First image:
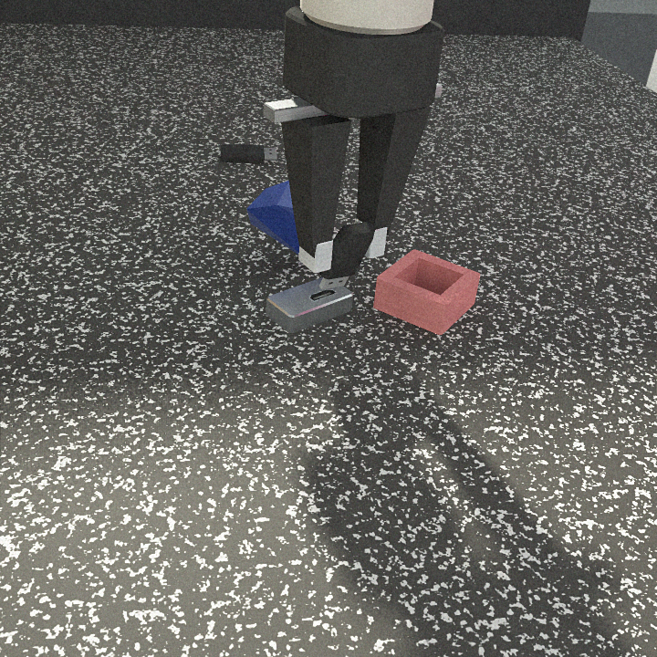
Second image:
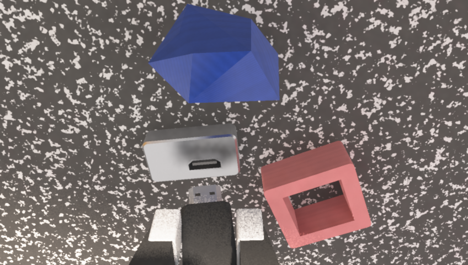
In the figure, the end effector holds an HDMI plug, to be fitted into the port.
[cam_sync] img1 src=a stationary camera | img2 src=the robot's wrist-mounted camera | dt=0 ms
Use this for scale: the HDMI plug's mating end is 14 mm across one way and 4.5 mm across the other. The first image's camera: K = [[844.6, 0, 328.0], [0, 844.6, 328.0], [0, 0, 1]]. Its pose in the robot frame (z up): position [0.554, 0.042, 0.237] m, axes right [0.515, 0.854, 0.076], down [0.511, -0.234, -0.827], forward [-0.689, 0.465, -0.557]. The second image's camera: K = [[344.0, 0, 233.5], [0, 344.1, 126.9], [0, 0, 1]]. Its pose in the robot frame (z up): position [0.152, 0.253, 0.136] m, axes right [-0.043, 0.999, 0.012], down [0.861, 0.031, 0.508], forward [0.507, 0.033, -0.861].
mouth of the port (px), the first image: (322, 294)
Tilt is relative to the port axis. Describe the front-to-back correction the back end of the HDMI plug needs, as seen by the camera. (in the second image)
Leaning toward the camera
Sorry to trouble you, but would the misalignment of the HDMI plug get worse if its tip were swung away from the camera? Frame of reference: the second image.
No
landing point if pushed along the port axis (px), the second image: (205, 175)
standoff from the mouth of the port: 9.1 mm
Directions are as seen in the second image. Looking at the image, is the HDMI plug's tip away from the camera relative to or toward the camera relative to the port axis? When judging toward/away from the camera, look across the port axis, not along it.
away
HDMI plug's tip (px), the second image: (204, 188)
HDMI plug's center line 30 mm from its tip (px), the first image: (352, 242)
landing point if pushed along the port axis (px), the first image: (329, 300)
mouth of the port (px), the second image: (204, 164)
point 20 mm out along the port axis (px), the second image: (201, 194)
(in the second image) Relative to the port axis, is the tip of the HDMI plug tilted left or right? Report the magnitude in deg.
left, 8°
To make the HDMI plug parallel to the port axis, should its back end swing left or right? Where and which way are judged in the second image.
left
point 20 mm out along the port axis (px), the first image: (325, 260)
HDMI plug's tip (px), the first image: (330, 284)
